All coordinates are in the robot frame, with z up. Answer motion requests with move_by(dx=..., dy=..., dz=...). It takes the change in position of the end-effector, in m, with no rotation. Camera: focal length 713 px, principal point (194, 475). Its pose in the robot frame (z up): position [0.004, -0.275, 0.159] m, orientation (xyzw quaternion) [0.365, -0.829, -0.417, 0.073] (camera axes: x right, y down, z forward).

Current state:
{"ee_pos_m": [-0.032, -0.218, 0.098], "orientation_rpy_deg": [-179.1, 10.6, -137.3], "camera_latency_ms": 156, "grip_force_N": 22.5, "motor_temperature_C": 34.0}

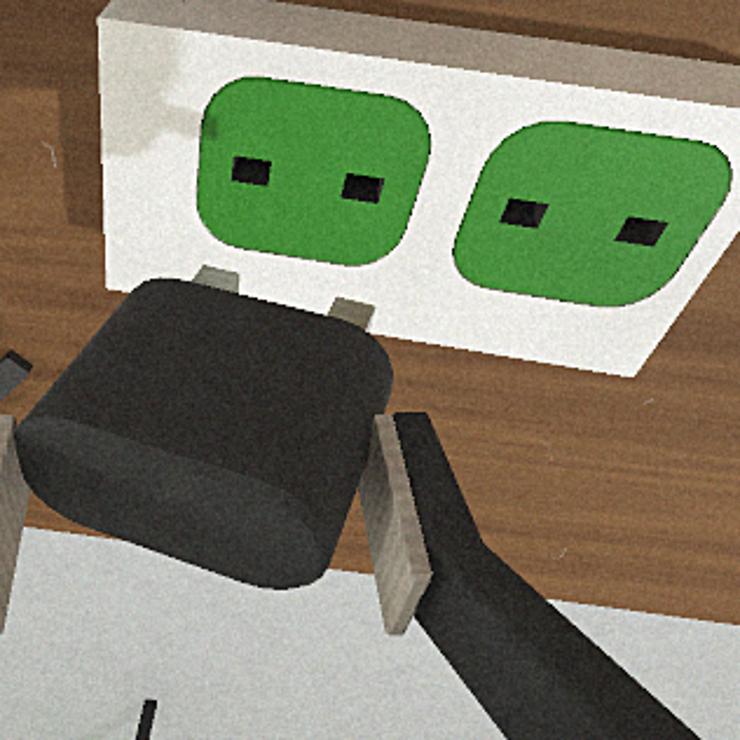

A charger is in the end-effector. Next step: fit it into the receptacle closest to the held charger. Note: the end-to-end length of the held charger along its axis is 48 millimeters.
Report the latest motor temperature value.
34.0 C
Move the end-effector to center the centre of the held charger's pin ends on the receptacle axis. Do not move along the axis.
move_by(dx=-0.001, dy=0.001, dz=0.000)
